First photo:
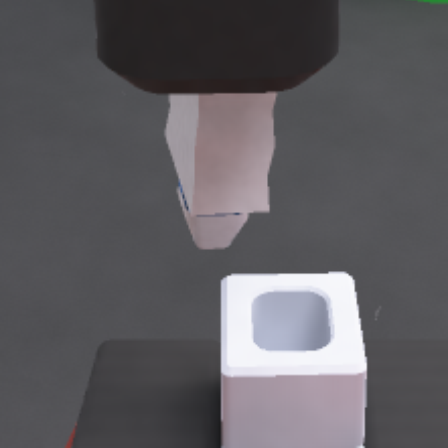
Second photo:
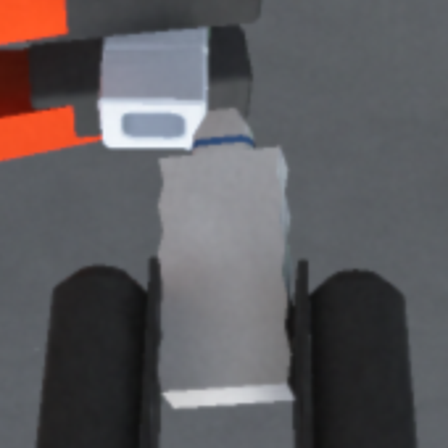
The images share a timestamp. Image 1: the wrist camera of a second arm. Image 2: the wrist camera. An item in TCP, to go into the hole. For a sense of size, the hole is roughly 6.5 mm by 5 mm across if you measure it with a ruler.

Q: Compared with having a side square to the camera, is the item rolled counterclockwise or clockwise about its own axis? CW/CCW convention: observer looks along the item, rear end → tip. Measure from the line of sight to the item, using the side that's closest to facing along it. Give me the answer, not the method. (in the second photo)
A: counterclockwise
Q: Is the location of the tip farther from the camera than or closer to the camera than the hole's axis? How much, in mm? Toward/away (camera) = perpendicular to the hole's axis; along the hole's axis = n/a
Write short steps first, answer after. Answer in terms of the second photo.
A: The second photo: tip at (223, 115), hole at (153, 126)
The first photo: tip at (210, 236), hole at (290, 317)
Let g be the gap along the axis, d the offset away from the second photo's camera, and s the offset to the right in the second photo
s ≈ 6.8 mm
In the second photo it looks -1.4 mm out along the axis: 0.86 g + 0.51 d - 0.02 s = -1.4
In the first photo it looks -5.6 mm across the axis (right is positive): 1.0 d - 0.02 s = -5.6
Solving: g = 1.8 mm, d = -5.5 mm
So: 5.5 mm closer
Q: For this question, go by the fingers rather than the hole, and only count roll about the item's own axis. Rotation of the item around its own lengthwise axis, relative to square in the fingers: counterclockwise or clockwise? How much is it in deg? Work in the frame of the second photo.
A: 10° counterclockwise
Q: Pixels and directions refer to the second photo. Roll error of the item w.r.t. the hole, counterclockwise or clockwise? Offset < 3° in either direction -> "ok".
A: counterclockwise
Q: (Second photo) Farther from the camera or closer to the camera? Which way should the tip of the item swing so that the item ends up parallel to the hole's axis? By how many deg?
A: 4° farther
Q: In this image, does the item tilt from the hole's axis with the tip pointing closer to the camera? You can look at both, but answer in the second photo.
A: yes
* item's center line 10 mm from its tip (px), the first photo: (218, 104)
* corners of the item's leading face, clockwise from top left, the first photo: (189, 225), (222, 223), (231, 247), (197, 249)
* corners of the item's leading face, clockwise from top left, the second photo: (204, 111), (237, 107), (241, 119), (209, 122)
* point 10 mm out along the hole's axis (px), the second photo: (148, 219)
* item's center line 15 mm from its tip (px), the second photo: (226, 268)
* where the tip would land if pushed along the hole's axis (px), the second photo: (223, 99)
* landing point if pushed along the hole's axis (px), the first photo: (210, 257)
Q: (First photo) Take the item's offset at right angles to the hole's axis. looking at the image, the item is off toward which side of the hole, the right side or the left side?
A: the left side
